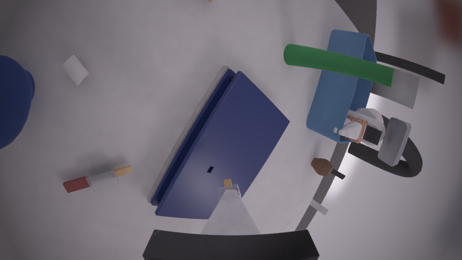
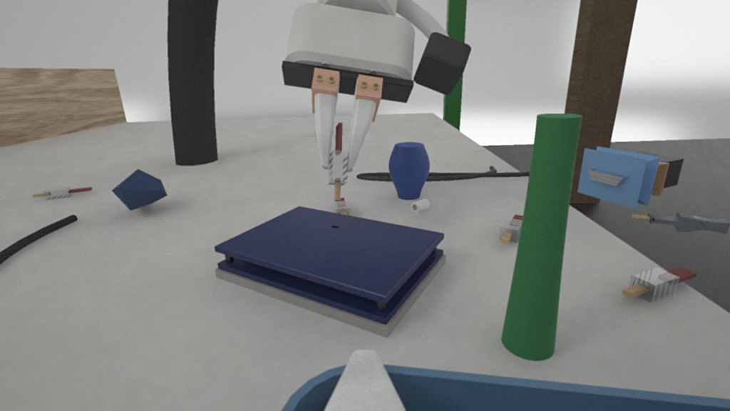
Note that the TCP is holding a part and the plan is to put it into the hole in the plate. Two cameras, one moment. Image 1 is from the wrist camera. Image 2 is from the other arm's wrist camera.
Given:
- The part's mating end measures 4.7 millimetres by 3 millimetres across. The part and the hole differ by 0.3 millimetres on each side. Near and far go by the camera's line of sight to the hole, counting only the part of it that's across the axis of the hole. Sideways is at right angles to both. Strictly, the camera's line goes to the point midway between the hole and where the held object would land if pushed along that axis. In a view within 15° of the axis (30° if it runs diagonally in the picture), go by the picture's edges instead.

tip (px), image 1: (227, 180)
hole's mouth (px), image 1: (210, 169)
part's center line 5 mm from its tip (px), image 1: (228, 185)
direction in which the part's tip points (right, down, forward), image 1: [-0.09, -0.34, 0.93]
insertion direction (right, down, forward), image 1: [-0.58, -0.37, 0.72]
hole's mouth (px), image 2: (335, 226)
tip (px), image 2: (337, 200)
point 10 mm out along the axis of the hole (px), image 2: (334, 213)
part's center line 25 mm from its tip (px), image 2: (338, 164)
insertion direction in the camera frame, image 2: [0.03, 0.94, 0.34]
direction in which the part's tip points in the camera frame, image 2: [-0.01, 0.98, -0.19]
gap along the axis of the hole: 19.6 mm
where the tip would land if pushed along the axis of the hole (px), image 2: (338, 227)
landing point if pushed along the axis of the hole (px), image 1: (212, 166)
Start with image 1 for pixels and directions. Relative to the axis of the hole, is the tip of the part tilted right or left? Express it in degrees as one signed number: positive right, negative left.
22
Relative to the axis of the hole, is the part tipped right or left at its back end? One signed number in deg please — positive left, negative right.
22
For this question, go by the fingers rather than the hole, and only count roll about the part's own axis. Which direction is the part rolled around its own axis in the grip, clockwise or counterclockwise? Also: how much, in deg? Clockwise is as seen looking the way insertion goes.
Unclear from this view: probably between 5 degrees clockwise and 35 degrees counterclockwise. I'd look again from closer, or from another side.
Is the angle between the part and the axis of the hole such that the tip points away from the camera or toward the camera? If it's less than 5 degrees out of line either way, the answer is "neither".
away
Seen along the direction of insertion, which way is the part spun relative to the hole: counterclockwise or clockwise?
It's spun clockwise.
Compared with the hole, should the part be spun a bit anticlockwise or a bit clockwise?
anticlockwise
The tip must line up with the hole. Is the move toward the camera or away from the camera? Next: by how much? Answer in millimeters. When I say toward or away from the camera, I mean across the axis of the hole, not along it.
1.0 mm away
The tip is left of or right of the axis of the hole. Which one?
right
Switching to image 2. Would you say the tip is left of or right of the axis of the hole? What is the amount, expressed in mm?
2.6 mm right
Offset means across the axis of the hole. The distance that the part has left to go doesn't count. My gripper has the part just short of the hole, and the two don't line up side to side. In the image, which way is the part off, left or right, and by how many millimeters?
Right, 2.6 mm
